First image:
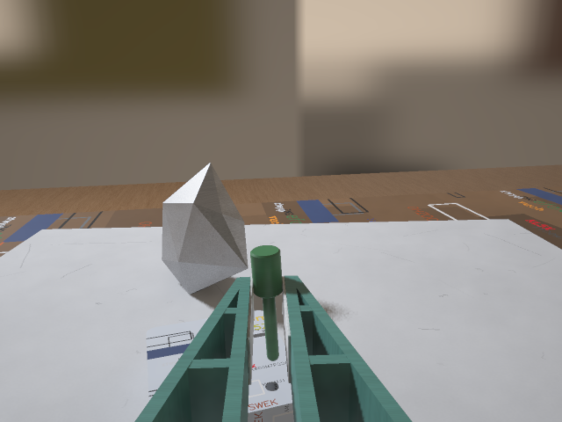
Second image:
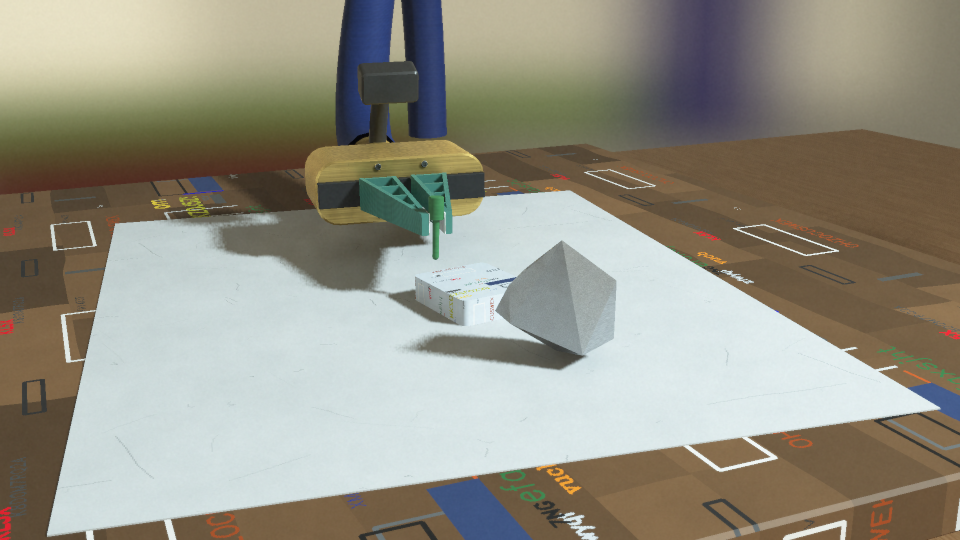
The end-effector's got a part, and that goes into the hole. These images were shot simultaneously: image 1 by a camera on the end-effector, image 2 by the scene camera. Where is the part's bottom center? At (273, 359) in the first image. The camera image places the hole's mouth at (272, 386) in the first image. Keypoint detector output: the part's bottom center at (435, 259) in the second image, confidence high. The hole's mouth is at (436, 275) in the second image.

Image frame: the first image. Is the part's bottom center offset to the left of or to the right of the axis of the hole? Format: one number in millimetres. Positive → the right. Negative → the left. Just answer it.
0.5

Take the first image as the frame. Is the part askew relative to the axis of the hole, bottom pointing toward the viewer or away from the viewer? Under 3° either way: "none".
none

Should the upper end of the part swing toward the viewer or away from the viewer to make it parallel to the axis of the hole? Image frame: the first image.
away

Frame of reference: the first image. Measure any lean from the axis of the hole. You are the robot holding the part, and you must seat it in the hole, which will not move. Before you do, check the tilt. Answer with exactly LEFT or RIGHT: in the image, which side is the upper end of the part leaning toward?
LEFT

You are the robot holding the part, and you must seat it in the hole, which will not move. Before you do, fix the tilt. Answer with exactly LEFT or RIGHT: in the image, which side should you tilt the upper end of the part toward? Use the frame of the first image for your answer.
RIGHT
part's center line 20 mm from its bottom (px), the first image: (269, 308)
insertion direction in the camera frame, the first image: [0.01, 0.96, 0.28]
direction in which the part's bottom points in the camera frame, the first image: [0.06, 0.95, 0.31]
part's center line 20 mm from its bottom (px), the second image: (435, 229)
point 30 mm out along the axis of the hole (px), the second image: (435, 230)
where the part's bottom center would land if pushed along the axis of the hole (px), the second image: (435, 275)
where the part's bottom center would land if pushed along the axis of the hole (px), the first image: (273, 386)

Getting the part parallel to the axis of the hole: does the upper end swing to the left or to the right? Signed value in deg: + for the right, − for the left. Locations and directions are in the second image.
-2

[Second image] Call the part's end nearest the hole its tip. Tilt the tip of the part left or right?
Right
